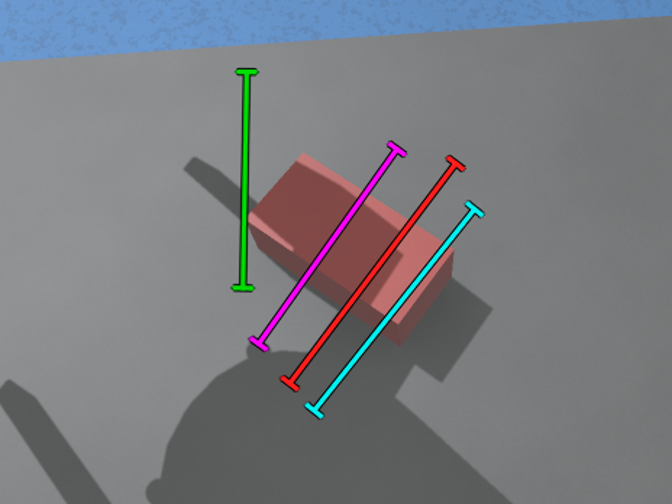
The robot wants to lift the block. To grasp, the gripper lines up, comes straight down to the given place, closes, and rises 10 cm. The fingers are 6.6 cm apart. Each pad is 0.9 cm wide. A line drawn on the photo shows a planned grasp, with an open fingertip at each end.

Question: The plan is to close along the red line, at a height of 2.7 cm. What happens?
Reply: The fingers miss it, and close on air.
